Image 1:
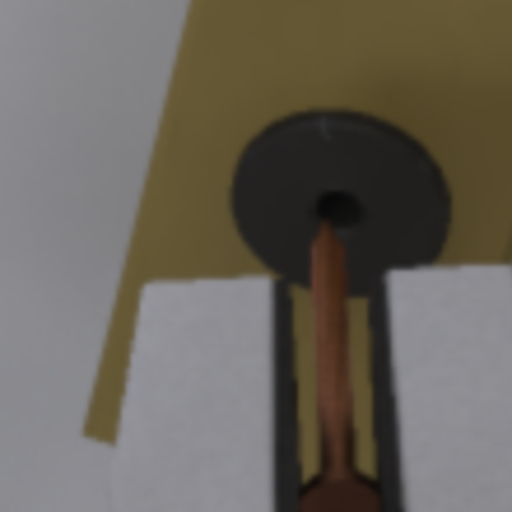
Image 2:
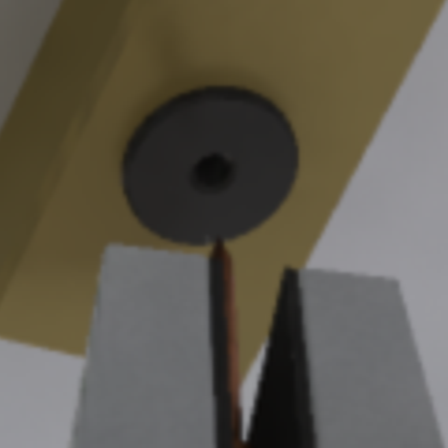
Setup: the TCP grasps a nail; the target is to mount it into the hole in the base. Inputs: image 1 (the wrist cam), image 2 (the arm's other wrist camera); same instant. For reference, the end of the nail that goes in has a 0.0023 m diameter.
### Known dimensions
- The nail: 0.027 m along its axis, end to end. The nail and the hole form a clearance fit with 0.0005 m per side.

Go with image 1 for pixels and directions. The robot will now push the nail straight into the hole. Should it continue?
No. Tilt the nail's back end 10° to the left and 5° further from the camera, pivoting on its tip. Shift the nail 0.7 mm to the right and 3.2 mm further from the camera. Then push it straight in.
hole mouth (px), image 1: [338, 213]
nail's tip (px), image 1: [326, 221]
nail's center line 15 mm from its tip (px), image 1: [333, 370]
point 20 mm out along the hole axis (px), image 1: [290, 417]
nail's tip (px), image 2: [218, 238]
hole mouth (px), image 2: [213, 173]
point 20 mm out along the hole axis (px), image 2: [268, 321]
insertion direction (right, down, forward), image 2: [-0.22, -0.37, 0.90]
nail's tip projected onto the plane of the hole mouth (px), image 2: [206, 204]
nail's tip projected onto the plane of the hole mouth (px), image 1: [337, 176]
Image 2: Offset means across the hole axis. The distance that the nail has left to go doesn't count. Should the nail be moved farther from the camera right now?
No
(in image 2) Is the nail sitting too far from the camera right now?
Yes
